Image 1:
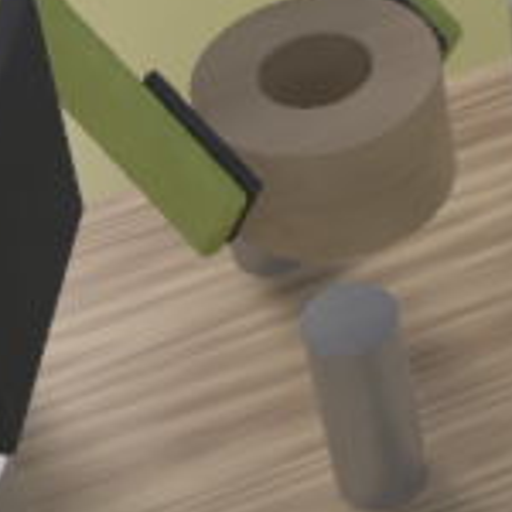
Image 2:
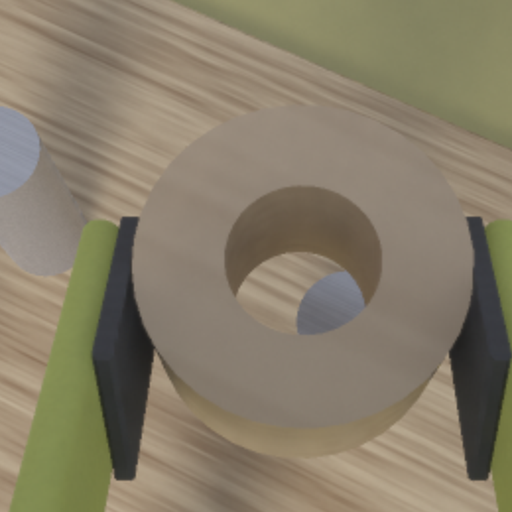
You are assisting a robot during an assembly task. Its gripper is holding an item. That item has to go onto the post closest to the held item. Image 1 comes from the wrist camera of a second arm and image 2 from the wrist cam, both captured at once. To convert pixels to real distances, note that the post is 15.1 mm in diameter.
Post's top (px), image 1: (349, 319)
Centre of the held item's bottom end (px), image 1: (338, 177)
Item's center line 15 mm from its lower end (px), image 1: (321, 99)
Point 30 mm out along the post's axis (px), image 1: (317, 171)
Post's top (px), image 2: (349, 321)
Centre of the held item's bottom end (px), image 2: (299, 314)
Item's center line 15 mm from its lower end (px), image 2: (302, 275)
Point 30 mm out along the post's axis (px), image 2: (361, 251)
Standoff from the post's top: 2.09 cm
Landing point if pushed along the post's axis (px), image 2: (299, 355)
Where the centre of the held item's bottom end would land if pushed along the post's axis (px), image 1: (358, 277)
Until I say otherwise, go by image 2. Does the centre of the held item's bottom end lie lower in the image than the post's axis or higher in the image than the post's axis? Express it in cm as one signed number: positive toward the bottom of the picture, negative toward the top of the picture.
0.49
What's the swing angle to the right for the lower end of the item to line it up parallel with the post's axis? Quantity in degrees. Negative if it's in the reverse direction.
1
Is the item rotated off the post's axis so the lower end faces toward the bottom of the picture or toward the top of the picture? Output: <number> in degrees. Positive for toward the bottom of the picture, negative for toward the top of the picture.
0
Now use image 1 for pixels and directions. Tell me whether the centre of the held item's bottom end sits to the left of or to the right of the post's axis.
Right
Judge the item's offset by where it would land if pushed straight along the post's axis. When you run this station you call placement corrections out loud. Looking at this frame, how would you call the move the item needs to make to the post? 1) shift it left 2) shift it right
1
